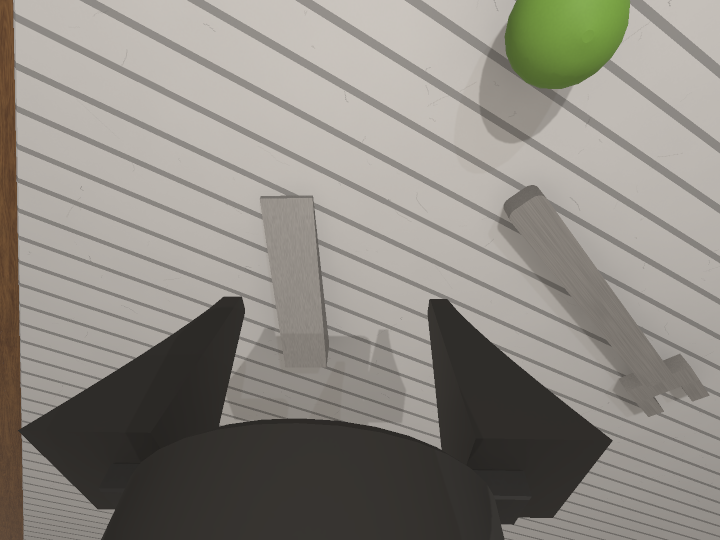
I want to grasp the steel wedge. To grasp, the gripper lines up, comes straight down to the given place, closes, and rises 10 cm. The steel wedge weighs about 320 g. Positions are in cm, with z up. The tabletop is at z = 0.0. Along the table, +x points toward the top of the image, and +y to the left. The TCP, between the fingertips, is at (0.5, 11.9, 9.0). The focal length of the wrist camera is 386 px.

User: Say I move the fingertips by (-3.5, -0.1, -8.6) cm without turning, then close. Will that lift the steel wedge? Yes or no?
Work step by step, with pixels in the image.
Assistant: Open fingertips: (294, 247) and (404, 248)
Their height above the table: 0.4 cm
Way in: a finger hits the steel wedge at (293, 256).
Answer: No

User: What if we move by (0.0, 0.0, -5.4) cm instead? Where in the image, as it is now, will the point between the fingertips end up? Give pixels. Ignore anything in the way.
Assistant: (343, 222)

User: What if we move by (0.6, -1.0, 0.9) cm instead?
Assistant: (363, 308)

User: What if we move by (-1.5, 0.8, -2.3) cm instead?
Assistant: (321, 292)

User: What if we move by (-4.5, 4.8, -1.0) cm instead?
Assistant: (232, 362)
